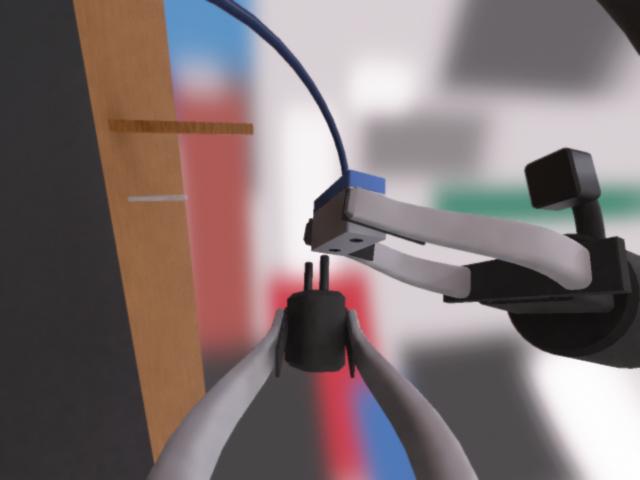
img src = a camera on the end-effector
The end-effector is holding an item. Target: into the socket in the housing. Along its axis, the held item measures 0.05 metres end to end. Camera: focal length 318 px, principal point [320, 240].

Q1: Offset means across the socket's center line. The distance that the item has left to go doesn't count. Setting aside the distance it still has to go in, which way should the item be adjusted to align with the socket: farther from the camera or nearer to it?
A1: Nearer

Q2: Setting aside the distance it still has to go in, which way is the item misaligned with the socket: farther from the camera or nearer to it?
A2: Farther

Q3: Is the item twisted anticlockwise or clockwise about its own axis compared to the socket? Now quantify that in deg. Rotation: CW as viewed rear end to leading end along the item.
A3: 1° clockwise

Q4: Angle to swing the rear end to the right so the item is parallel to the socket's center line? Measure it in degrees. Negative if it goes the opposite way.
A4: -2

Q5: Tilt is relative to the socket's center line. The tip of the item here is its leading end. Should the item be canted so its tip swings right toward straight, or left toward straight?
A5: Right

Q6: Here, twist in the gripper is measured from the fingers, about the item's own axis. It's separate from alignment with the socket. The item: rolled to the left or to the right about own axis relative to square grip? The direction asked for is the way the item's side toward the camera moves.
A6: right

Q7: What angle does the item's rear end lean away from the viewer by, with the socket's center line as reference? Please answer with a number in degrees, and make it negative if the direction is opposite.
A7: 0

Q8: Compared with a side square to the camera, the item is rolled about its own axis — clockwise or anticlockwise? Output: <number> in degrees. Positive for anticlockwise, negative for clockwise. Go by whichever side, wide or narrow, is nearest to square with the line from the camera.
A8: -23

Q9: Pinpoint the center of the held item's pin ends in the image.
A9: [316, 259]

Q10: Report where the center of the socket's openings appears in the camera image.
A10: [344, 245]

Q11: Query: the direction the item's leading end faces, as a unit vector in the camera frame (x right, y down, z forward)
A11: [0.02, -0.97, 0.26]

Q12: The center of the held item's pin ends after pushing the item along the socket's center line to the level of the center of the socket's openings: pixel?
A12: [316, 258]

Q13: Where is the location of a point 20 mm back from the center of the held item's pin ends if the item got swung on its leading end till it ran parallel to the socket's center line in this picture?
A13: [314, 300]
